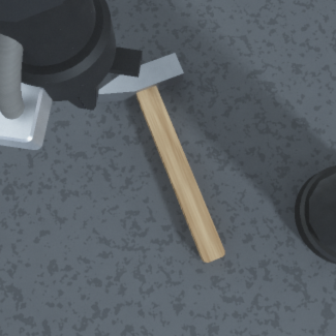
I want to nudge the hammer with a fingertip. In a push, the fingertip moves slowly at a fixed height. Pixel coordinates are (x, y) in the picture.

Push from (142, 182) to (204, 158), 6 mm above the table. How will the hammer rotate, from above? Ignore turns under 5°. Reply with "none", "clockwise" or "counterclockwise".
counterclockwise
